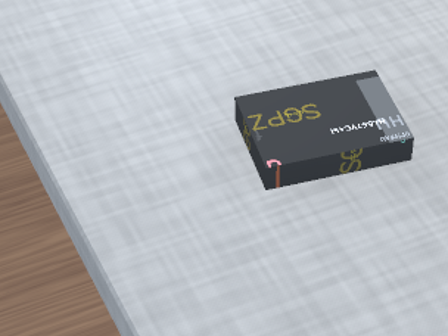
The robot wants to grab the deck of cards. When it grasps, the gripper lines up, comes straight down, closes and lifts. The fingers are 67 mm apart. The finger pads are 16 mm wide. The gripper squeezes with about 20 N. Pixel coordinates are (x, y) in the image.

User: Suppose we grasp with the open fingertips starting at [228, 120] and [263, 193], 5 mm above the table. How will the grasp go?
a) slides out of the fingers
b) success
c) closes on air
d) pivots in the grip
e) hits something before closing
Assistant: e
